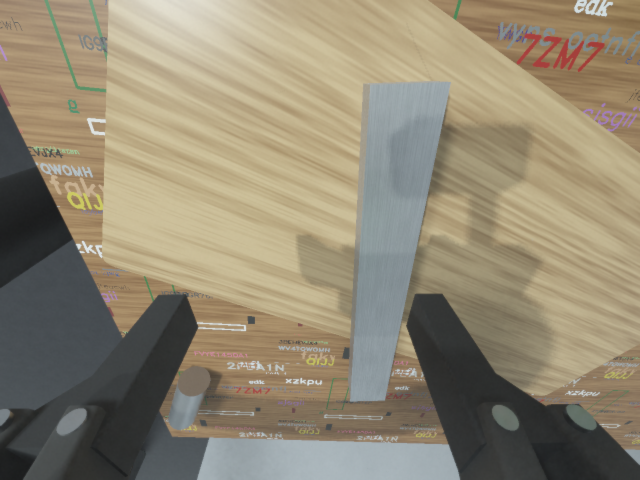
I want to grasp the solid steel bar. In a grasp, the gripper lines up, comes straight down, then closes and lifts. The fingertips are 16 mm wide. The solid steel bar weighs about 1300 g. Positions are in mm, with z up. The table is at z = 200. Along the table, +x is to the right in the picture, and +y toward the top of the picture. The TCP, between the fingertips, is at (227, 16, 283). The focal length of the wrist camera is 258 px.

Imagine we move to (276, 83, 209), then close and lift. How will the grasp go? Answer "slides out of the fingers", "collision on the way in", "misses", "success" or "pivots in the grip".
pivots in the grip

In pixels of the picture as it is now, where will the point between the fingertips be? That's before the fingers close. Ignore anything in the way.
(414, 77)

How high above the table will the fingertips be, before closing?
9 mm

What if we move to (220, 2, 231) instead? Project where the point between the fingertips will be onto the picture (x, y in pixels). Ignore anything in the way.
(294, 255)

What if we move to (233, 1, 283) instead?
(319, 339)

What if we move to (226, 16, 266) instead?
(301, 277)

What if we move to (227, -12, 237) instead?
(308, 281)

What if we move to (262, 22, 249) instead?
(384, 242)

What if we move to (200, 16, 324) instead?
(162, 465)

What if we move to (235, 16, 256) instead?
(323, 261)
